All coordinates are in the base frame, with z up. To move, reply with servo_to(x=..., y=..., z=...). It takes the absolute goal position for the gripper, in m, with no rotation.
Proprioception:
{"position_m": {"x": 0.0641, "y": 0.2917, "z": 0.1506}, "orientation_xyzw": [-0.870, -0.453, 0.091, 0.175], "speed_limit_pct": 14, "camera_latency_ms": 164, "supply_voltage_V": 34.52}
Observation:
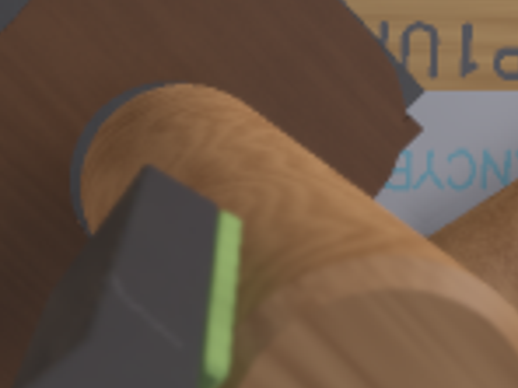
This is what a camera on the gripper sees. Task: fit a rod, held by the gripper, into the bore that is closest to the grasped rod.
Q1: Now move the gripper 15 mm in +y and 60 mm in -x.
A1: servo_to(x=0.0041, y=0.3067, z=0.1506)
